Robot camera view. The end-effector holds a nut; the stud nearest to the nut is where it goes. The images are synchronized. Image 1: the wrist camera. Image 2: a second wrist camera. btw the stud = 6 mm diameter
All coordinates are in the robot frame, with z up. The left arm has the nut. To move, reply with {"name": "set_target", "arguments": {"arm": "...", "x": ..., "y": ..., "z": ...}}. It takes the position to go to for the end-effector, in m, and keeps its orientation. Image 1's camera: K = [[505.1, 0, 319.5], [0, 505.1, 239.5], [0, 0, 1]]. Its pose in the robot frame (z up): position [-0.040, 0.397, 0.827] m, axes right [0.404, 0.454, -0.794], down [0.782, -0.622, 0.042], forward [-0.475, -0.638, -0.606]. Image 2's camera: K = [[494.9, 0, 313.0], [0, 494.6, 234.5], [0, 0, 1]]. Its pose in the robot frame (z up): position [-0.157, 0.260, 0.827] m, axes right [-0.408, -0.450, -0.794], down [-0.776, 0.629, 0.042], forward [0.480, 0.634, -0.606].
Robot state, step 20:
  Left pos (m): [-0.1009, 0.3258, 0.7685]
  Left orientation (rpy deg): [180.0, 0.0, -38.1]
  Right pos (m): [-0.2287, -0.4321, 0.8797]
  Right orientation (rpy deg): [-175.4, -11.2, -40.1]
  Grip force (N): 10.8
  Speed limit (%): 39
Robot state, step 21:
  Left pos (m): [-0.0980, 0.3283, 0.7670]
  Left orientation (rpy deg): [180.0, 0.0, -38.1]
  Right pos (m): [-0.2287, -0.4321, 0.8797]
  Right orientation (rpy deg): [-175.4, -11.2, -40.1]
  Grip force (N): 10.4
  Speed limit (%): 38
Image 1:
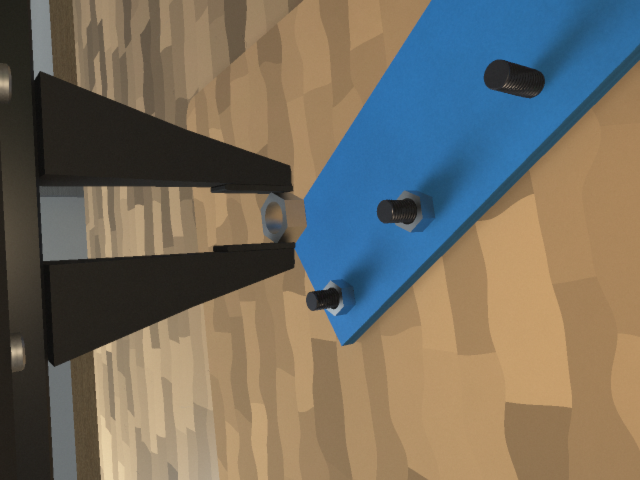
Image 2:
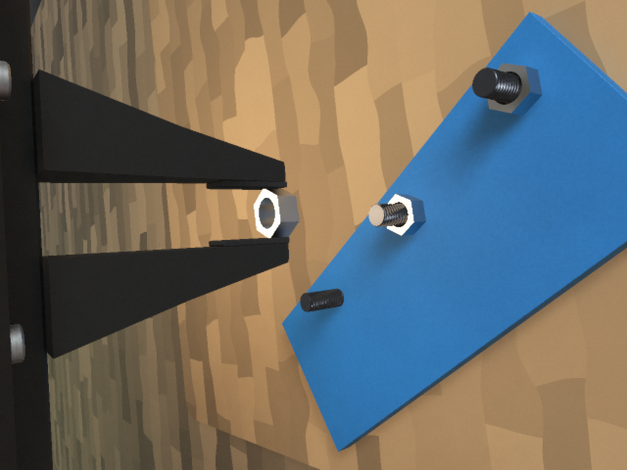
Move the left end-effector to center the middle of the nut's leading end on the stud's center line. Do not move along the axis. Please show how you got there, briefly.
Now at [-0.0980, 0.3283, 0.7670]
Move by [-0.0009, 0.0005, 0.0000]
x: -0.0980 - 0.0009 = -0.0989
y: 0.3283 + 0.0005 = 0.3288
z: 0.7670 + 0.0000 = 0.7670
Answer: {"name": "set_target", "arguments": {"arm": "left", "x": -0.0989, "y": 0.3288, "z": 0.7670}}

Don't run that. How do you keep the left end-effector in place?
{"name": "set_target", "arguments": {"arm": "left", "x": -0.0980, "y": 0.3283, "z": 0.7670}}
